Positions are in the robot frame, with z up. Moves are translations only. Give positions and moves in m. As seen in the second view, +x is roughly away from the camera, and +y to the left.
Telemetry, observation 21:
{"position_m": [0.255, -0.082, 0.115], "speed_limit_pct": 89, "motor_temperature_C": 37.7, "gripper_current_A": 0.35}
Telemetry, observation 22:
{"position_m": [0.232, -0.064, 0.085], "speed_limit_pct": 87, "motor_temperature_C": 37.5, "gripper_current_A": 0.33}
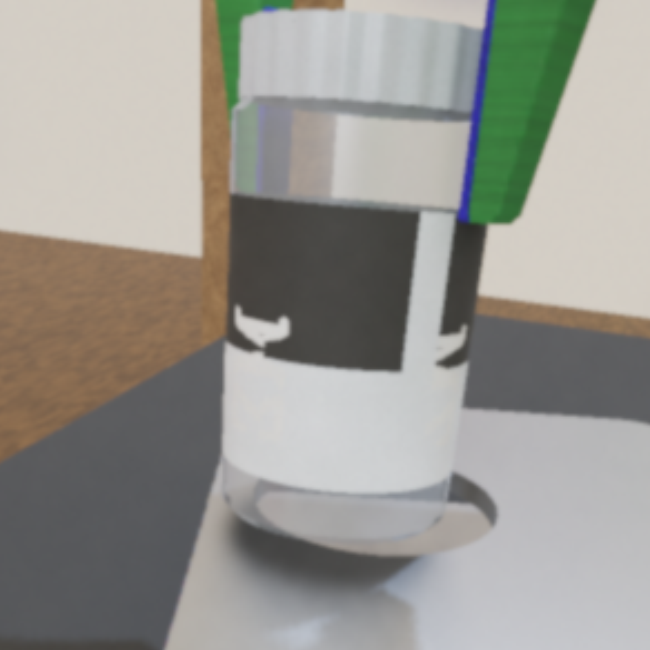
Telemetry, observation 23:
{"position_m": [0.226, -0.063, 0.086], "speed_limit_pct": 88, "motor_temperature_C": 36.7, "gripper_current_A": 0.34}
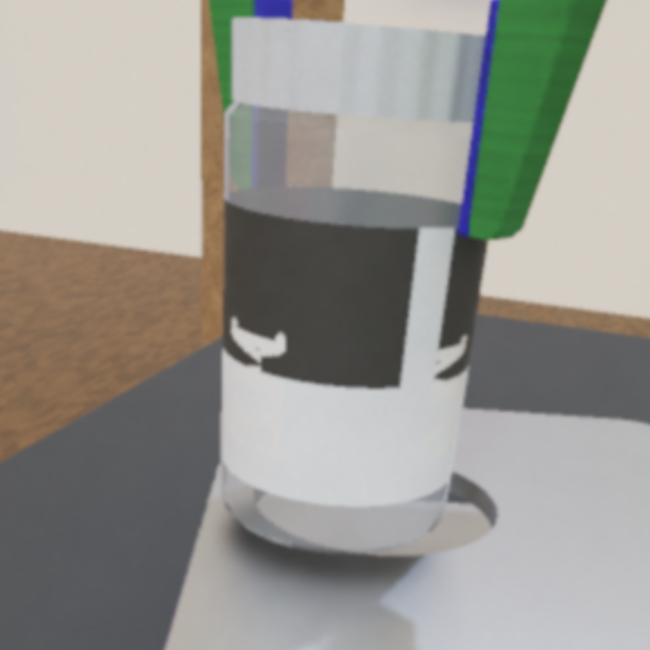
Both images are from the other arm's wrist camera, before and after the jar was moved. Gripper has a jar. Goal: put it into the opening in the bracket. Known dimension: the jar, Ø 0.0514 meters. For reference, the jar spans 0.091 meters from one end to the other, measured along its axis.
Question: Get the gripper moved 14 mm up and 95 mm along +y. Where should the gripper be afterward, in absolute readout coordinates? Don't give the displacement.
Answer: [0.226, 0.032, 0.100]
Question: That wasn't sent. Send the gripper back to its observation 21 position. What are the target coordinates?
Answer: [0.255, -0.082, 0.115]
